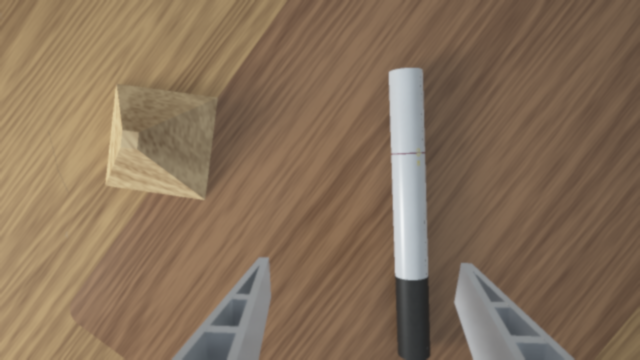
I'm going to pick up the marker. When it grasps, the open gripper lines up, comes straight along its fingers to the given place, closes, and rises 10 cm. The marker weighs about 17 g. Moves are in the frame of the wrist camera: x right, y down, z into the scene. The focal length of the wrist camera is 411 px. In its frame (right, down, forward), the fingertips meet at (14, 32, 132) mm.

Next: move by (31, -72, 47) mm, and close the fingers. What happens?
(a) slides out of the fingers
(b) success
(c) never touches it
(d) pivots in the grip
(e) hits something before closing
c

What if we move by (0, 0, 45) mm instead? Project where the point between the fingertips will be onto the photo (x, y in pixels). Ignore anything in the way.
(352, 255)

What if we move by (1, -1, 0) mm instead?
(366, 276)

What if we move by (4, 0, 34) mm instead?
(363, 259)

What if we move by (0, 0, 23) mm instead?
(356, 265)

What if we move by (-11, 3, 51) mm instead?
(325, 260)

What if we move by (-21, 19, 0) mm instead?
(297, 341)

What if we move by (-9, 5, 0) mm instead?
(335, 297)

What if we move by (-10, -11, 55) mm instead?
(328, 227)
